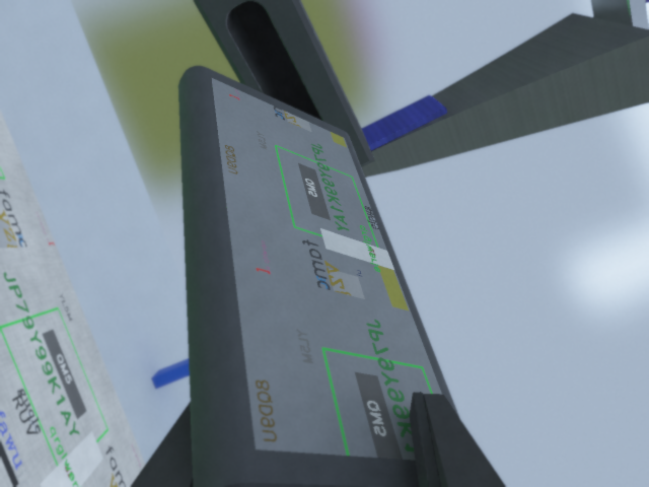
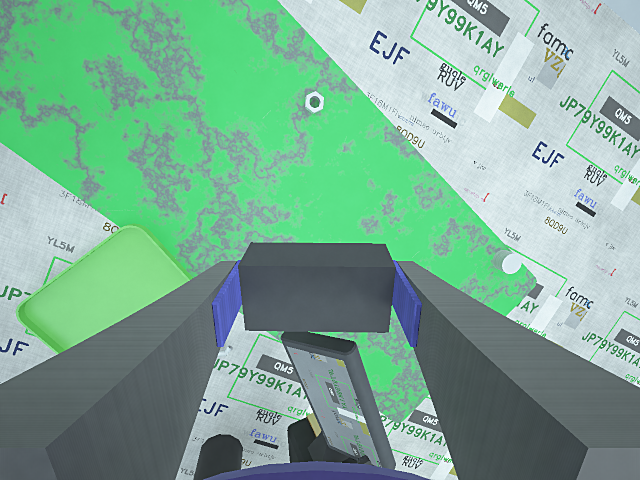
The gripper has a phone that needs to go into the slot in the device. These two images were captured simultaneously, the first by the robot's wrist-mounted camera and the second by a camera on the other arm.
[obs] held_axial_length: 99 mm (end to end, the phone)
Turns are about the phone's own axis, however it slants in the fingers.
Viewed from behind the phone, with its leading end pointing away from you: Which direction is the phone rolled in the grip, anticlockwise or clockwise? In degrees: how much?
clockwise, 33°
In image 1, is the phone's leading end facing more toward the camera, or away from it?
away
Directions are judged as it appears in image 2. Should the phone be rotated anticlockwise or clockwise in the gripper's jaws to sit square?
clockwise
